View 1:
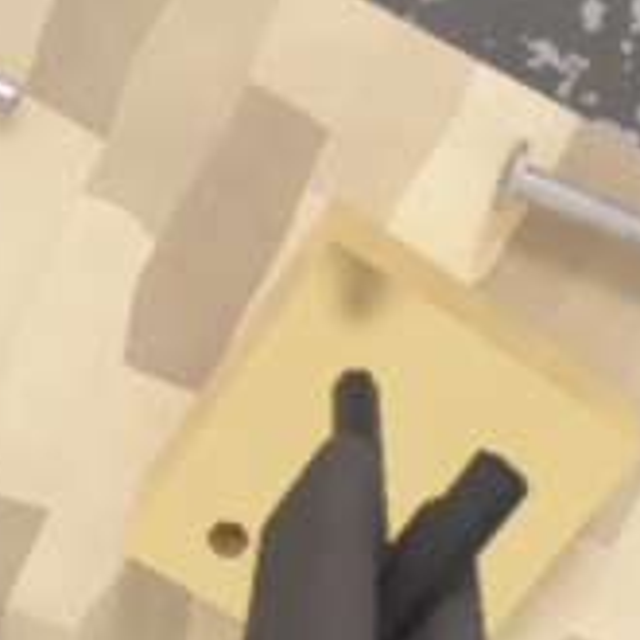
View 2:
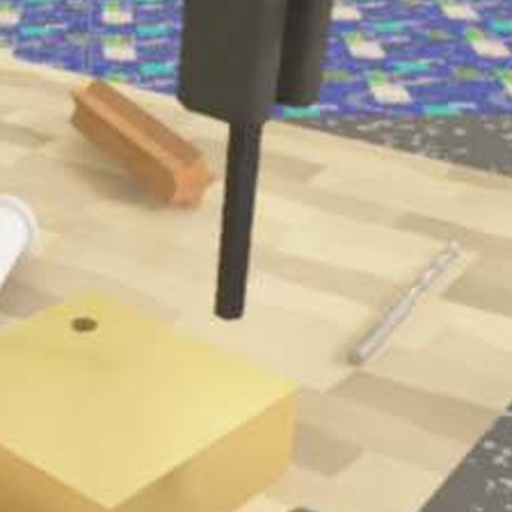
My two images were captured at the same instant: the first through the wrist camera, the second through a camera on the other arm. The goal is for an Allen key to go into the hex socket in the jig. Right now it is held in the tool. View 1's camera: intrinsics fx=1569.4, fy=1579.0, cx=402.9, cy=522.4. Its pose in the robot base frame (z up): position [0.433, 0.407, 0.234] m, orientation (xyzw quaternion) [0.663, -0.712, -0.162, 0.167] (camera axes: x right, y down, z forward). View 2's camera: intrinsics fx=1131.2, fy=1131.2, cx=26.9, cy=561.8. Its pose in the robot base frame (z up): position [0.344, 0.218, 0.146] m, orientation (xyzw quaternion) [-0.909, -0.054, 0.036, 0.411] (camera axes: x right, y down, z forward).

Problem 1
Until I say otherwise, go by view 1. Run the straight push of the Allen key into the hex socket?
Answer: No. Move the Allen key 16 mm to the left and 33 mm further from the camera. Then slide it straight in.
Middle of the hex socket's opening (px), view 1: [228, 539]
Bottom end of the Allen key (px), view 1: [355, 386]
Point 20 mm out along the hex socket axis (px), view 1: [217, 605]
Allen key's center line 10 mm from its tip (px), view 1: [356, 417]
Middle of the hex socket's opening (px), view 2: [83, 324]
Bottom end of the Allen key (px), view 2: [228, 314]
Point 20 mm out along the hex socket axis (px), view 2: [84, 238]
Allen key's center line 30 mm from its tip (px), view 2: [243, 159]
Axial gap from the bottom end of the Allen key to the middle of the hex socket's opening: 16 mm
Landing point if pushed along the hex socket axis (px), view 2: [221, 386]
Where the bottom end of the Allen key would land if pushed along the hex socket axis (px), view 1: [356, 344]
